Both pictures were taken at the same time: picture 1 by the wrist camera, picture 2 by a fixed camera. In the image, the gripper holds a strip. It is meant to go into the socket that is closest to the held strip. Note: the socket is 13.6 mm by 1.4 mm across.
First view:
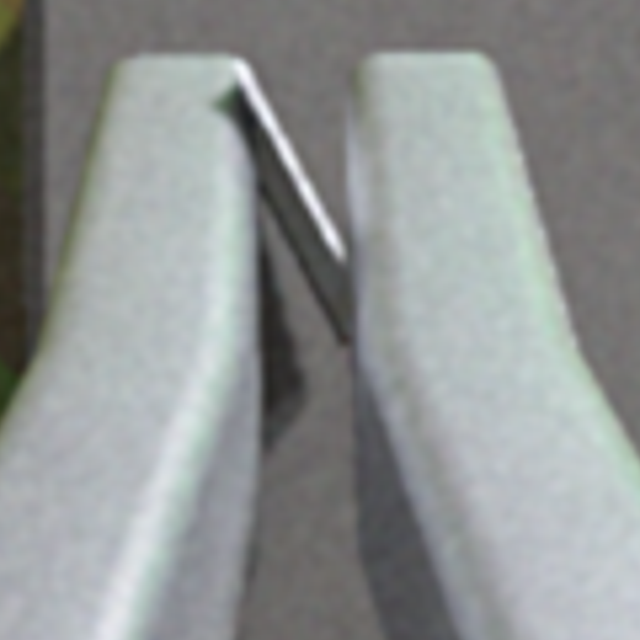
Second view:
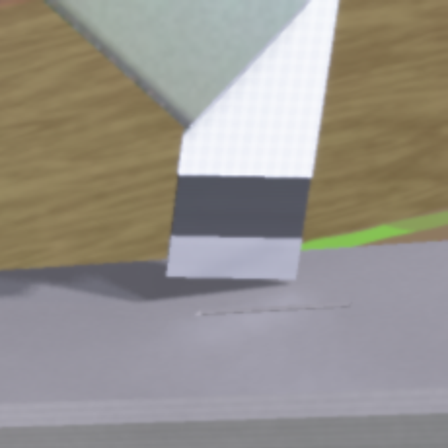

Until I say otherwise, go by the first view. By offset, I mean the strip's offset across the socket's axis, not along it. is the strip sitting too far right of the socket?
no
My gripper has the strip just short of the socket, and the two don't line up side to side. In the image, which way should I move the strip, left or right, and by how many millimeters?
Right, 5.9 mm
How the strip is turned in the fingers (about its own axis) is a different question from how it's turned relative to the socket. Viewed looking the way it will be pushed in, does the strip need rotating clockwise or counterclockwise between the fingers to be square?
clockwise
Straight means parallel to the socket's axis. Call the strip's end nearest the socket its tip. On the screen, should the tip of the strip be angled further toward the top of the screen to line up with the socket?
Yes
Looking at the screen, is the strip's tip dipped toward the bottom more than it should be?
Yes
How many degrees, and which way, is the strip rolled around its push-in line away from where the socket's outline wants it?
27° counterclockwise.
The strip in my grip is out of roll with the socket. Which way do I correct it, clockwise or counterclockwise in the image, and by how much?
Clockwise, by 27°.
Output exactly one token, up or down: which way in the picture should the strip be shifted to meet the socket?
up
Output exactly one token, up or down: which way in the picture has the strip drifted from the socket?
down
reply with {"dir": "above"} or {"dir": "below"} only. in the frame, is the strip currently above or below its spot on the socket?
{"dir": "below"}
